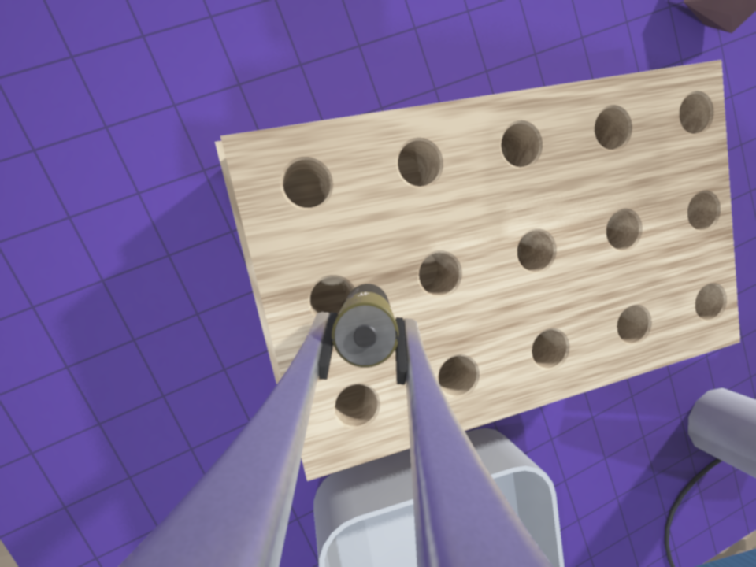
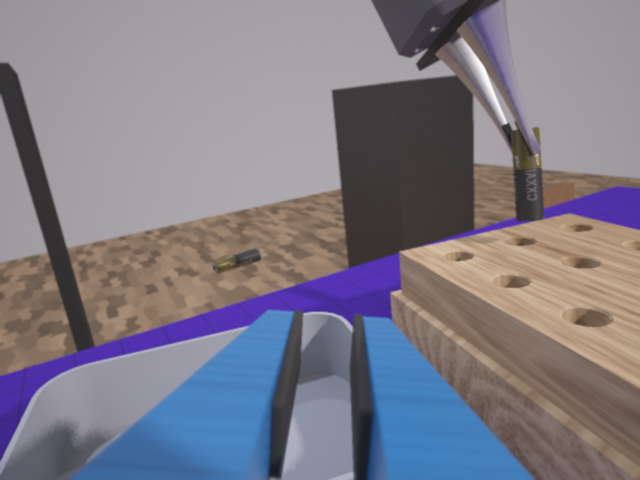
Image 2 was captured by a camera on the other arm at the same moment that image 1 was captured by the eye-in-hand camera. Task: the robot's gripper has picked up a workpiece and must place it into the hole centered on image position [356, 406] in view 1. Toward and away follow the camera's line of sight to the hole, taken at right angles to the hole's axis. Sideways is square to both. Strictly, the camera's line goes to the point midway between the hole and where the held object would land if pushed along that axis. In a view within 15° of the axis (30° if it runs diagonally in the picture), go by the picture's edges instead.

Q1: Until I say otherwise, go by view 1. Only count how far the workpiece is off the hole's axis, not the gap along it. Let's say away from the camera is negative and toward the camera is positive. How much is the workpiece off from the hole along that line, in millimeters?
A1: +36 mm

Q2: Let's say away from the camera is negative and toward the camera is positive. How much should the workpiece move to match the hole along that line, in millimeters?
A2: -36 mm

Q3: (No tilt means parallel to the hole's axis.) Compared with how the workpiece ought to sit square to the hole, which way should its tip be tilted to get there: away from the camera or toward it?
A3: Toward it

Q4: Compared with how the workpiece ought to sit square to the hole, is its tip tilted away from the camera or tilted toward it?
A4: Away from the camera

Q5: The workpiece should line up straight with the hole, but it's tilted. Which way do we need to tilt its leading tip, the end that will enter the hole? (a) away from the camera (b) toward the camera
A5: b

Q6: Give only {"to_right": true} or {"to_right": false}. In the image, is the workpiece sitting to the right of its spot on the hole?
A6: {"to_right": true}

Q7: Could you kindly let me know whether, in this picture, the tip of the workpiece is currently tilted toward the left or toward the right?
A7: The tip is tilted toward the right.
